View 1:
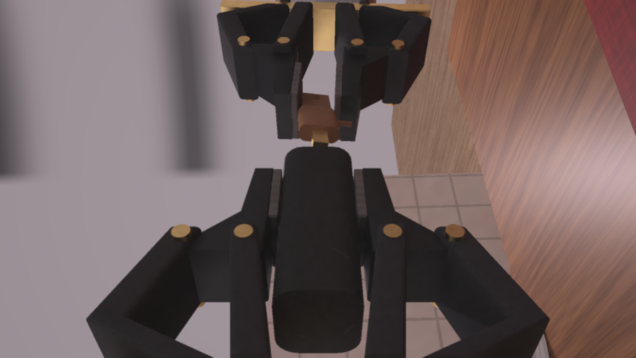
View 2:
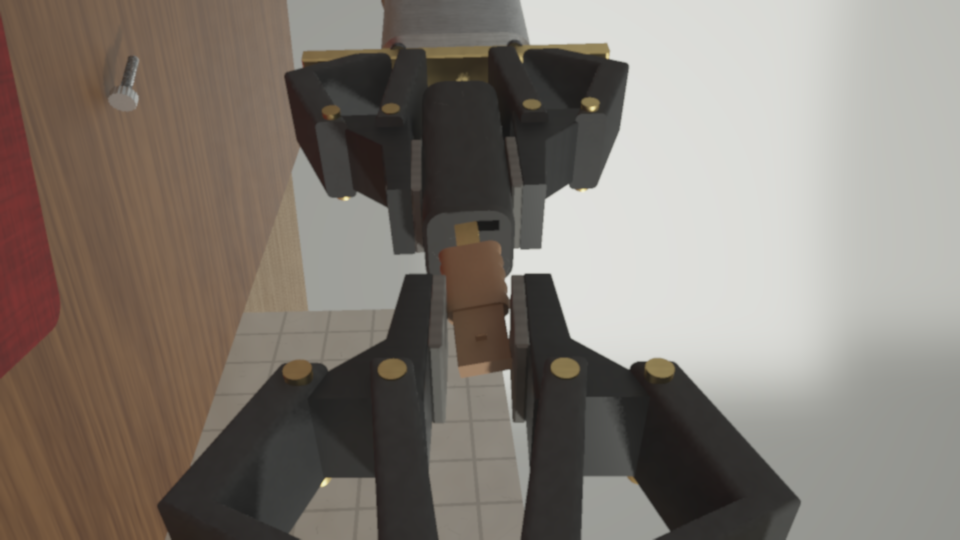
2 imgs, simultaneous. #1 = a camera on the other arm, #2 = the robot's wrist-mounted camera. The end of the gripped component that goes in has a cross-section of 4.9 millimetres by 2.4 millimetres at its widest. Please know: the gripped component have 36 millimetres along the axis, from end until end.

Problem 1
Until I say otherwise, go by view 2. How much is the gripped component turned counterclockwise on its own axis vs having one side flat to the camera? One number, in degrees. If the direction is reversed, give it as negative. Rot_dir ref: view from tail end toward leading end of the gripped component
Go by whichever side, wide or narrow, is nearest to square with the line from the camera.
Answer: +3

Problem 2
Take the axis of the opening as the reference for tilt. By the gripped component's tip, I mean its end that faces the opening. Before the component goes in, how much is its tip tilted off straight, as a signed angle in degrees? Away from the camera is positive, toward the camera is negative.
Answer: -7°

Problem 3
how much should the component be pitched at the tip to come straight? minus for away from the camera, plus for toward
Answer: -7°

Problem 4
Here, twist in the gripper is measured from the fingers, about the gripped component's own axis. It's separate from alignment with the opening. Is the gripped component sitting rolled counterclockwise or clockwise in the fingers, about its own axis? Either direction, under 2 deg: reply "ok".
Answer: counterclockwise

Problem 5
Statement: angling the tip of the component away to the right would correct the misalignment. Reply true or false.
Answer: true

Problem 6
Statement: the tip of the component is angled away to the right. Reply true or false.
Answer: false

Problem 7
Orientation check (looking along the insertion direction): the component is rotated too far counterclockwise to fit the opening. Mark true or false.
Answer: True

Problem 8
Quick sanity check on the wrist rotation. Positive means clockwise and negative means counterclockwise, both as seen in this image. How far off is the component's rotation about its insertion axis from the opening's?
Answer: -8°

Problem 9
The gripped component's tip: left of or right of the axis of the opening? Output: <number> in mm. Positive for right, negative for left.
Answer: -4.6

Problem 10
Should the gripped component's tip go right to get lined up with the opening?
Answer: yes

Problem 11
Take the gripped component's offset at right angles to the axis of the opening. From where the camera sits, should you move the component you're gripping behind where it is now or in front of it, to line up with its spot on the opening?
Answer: Behind

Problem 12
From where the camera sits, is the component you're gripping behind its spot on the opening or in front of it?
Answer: In front
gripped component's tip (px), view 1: (320, 145)
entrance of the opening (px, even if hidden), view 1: (305, 158)
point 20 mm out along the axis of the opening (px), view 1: (306, 123)
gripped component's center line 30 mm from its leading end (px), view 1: (315, 105)
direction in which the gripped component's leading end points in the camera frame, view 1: [0.06, 0.53, -0.84]
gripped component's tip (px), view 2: (466, 226)
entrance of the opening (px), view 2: (487, 225)
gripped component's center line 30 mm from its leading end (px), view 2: (482, 340)
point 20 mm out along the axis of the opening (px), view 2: (493, 289)
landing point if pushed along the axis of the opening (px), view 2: (465, 217)
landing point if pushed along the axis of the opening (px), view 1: (320, 151)

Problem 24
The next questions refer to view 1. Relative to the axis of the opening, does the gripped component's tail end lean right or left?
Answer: left

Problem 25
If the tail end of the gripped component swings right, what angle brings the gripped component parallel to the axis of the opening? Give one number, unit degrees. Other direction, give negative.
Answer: +3
